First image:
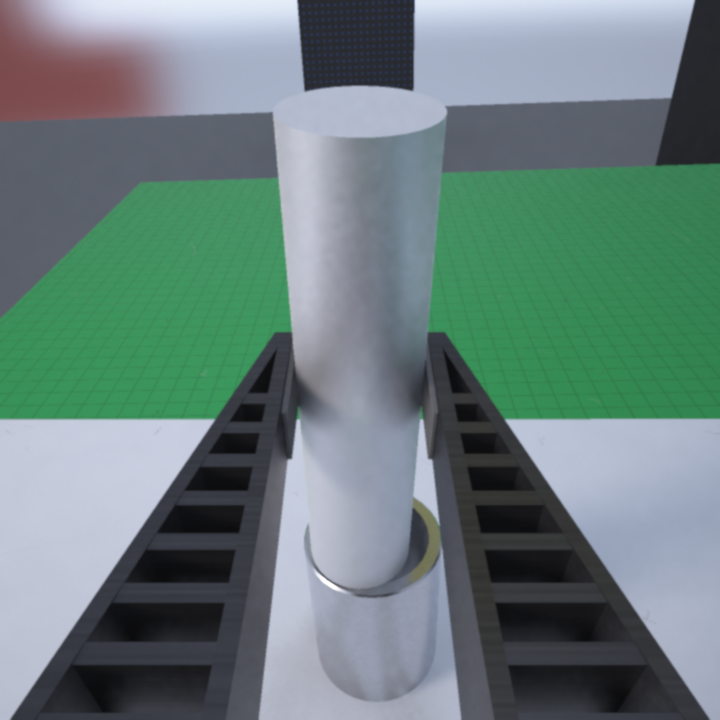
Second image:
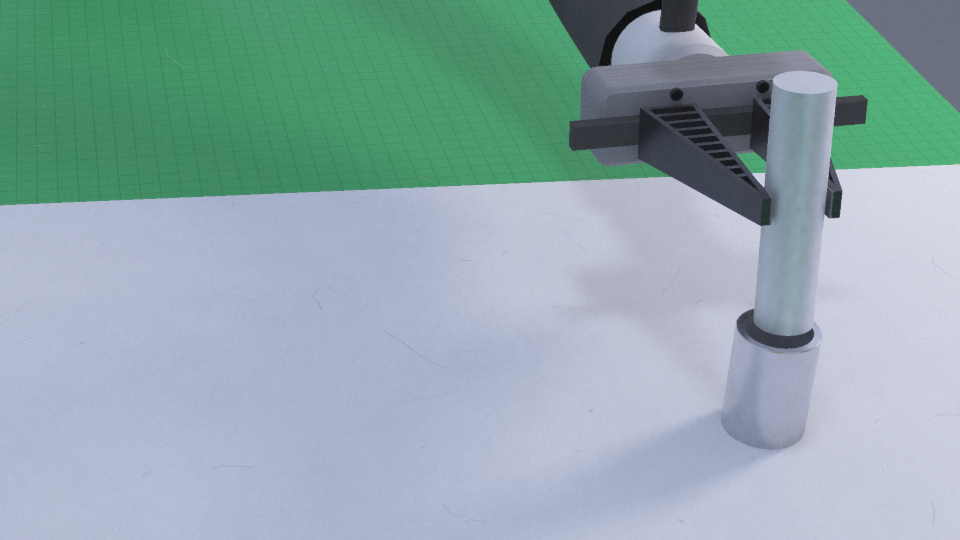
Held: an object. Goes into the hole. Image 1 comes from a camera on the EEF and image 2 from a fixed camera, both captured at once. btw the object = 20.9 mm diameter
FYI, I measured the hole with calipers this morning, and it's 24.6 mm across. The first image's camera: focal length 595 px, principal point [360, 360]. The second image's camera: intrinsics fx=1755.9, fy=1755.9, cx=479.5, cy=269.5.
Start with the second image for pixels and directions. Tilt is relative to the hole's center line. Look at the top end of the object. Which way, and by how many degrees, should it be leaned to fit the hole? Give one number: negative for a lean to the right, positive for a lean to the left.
-4°
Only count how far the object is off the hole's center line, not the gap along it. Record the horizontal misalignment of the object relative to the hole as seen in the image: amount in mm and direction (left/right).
1 mm right
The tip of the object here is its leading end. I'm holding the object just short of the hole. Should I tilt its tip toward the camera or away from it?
Away from the camera.
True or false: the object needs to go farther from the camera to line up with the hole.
False
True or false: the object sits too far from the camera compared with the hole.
True
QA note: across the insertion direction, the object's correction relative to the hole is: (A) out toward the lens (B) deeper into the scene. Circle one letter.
A
